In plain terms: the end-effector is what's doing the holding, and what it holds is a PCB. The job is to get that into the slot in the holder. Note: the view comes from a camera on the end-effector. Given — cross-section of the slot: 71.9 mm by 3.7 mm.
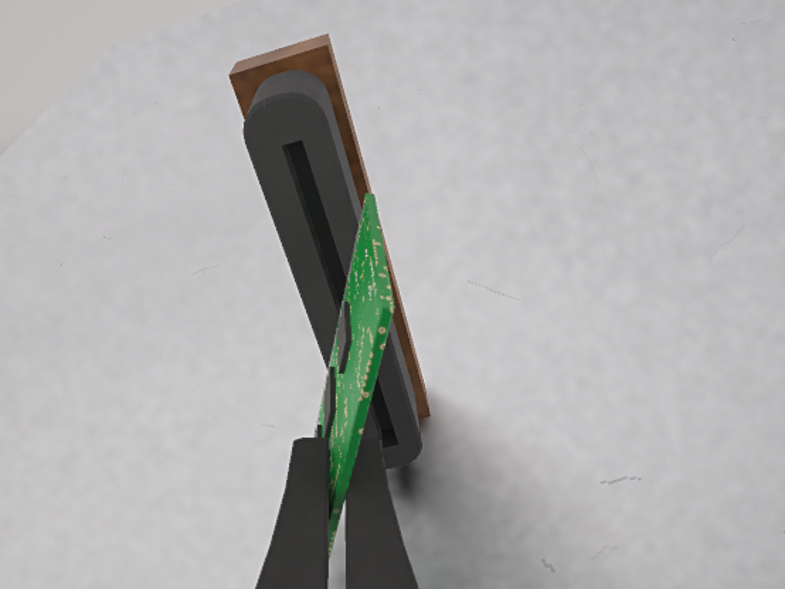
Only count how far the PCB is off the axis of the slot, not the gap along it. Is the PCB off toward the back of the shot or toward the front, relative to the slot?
Toward the back

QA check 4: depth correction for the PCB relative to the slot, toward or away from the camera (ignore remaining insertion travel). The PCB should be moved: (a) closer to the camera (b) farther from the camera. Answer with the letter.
a

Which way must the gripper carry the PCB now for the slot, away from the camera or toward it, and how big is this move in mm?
Toward the camera, 8 mm.

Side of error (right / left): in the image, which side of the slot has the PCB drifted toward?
Left

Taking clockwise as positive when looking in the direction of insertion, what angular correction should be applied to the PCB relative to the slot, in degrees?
-26°

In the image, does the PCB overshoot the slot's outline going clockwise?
Yes.

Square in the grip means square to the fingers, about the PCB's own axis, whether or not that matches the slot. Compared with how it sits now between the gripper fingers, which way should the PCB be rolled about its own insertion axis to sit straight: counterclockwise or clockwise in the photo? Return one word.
counterclockwise
